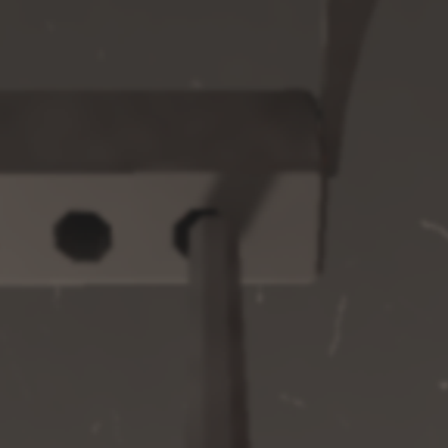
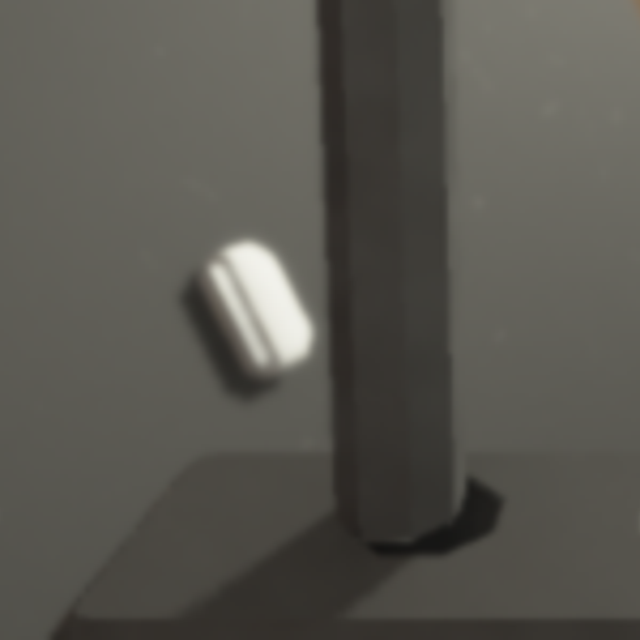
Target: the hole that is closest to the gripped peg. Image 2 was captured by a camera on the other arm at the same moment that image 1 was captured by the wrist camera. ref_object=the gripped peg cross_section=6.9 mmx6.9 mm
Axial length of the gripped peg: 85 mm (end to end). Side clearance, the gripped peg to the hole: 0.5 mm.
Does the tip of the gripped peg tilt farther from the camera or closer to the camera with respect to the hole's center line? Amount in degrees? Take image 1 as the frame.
3° farther
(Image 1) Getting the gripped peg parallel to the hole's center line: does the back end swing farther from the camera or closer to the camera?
farther
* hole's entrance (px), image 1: [202, 235]
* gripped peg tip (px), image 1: [214, 238]
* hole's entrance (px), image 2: [428, 514]
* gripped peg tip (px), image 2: [401, 507]
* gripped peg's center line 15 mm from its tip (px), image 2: [394, 261]
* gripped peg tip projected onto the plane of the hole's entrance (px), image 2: [401, 512]
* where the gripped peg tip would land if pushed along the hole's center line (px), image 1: [214, 237]
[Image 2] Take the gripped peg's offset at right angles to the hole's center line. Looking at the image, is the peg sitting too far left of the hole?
Yes
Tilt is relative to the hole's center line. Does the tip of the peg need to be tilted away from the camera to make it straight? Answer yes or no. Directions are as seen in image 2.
no
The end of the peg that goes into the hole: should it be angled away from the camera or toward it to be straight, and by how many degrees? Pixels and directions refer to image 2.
Toward the camera, 2°
